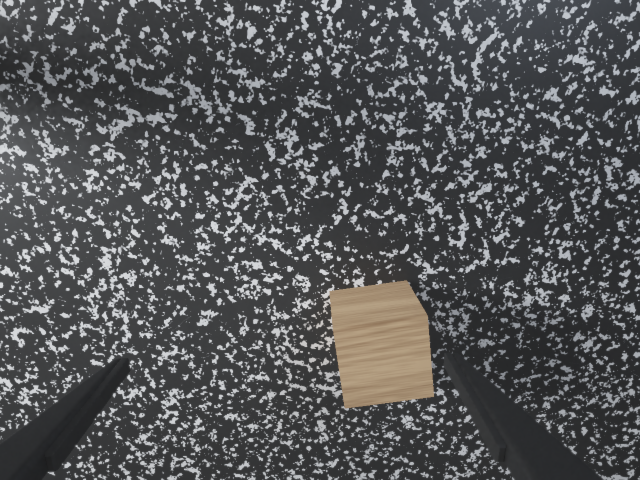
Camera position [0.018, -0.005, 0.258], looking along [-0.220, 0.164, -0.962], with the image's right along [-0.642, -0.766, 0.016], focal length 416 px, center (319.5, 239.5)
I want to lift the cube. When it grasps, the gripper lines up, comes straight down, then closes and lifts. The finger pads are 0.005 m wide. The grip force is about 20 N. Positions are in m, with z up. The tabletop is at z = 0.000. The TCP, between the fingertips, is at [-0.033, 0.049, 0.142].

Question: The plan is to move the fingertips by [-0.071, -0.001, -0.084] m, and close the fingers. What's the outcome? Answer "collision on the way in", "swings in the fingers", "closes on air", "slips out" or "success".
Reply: closes on air
